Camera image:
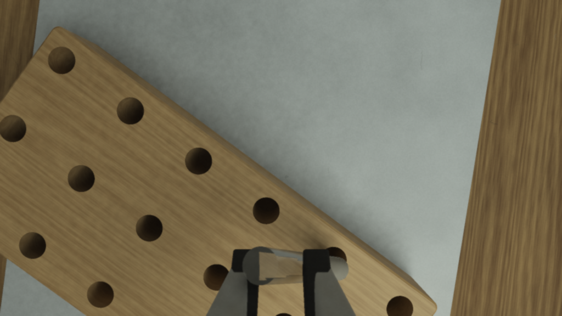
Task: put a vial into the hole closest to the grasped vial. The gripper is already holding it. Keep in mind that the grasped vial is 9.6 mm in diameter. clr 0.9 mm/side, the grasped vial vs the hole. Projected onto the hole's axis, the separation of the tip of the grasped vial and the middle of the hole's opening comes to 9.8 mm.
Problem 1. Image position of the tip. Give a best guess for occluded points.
(337, 269)

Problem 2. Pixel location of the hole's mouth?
(333, 260)

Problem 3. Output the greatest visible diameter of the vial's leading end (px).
22 px

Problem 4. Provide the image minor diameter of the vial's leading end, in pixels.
21 px

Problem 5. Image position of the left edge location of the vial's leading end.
(327, 269)

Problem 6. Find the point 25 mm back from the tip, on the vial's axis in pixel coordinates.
(322, 268)

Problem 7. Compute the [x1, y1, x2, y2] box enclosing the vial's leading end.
[327, 258, 348, 279]

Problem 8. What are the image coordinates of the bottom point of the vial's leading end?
(336, 279)

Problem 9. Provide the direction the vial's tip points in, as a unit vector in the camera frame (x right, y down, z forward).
[0.32, 0.20, 0.93]

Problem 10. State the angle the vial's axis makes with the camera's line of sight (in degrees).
13°

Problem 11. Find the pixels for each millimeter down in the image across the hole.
2.3

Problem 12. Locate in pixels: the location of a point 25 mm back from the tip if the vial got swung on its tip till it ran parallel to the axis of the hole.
(345, 286)

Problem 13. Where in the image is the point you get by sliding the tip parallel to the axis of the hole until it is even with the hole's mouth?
(335, 263)

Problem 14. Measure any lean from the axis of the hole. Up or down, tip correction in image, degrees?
Up 14°

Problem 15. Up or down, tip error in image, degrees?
Down 14°

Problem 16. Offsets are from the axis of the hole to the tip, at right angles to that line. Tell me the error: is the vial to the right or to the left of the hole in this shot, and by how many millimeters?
To the right, 0.8 millimeters

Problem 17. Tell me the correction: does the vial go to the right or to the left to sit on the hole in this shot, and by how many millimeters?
To the left, 0.8 millimeters

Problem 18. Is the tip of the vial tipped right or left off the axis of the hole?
right

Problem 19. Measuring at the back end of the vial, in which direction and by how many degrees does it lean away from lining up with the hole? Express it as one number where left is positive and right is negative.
+19°

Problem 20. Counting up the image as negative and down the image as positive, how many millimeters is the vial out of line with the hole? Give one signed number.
+1.3 mm

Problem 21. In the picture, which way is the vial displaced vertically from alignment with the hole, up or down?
Down
